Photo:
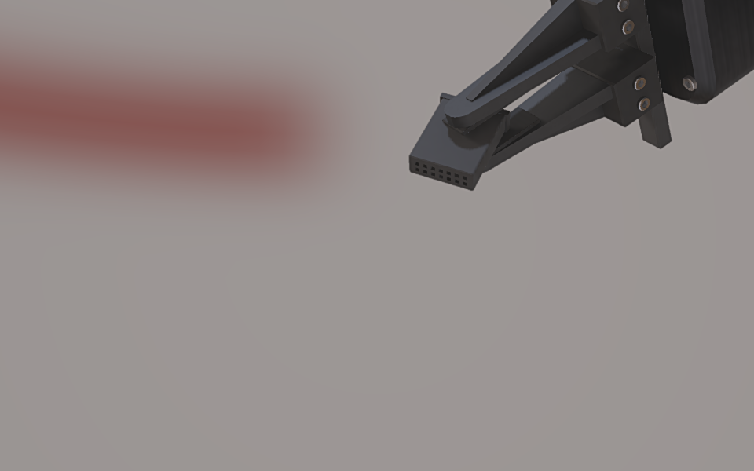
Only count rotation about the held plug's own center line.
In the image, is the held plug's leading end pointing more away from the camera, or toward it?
Toward

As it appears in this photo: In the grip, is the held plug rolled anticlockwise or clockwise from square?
Clockwise
